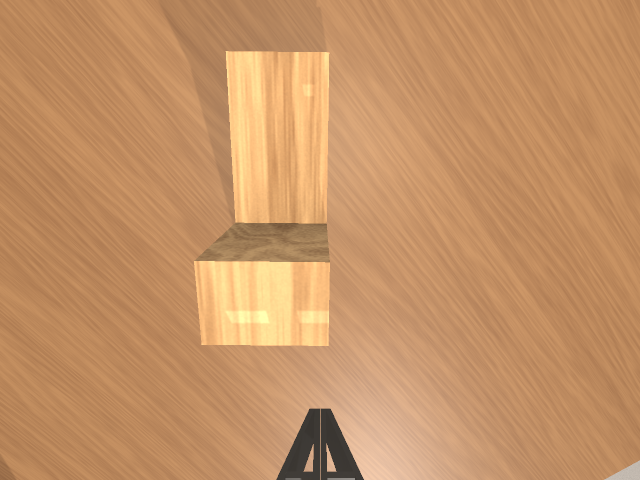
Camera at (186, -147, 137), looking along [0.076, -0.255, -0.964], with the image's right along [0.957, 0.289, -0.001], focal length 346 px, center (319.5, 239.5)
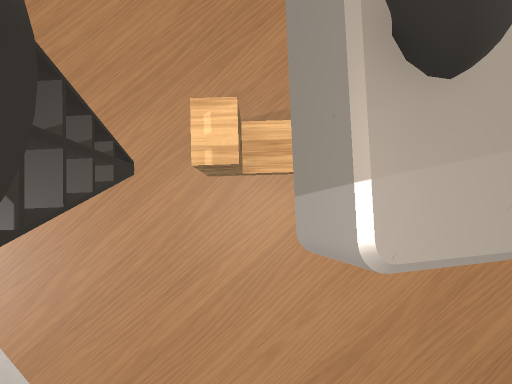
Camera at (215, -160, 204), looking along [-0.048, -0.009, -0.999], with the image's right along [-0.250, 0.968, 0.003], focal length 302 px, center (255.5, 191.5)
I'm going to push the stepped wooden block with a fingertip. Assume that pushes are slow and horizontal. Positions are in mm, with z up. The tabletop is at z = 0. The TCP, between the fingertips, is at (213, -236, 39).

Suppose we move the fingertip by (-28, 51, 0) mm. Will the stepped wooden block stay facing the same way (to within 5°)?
Yes.
